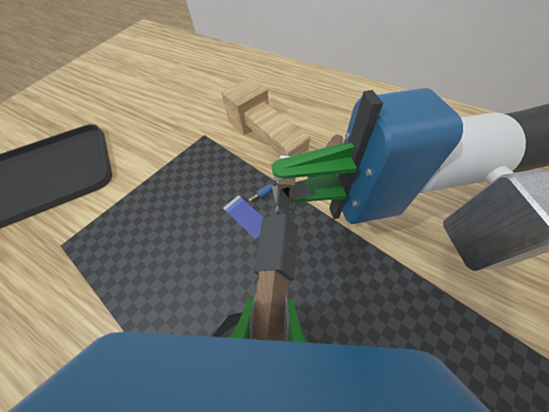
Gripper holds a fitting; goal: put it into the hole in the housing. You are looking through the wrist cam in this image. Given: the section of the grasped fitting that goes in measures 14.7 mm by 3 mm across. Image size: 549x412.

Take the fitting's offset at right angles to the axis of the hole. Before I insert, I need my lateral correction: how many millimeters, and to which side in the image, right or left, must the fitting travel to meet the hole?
1.3 mm, right

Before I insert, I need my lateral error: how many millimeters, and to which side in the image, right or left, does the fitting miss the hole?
1.3 mm, left

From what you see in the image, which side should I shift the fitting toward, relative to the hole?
The right

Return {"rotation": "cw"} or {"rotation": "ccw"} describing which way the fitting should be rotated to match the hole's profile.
{"rotation": "cw"}

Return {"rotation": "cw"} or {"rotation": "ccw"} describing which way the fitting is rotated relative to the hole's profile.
{"rotation": "ccw"}

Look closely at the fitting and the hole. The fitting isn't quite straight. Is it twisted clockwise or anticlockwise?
anticlockwise

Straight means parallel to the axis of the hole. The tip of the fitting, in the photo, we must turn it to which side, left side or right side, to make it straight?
left

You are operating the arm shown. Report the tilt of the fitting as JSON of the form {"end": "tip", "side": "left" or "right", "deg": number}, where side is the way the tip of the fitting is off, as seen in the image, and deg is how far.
{"end": "tip", "side": "right", "deg": 2}

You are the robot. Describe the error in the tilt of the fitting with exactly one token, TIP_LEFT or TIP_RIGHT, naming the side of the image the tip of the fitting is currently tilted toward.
TIP_RIGHT
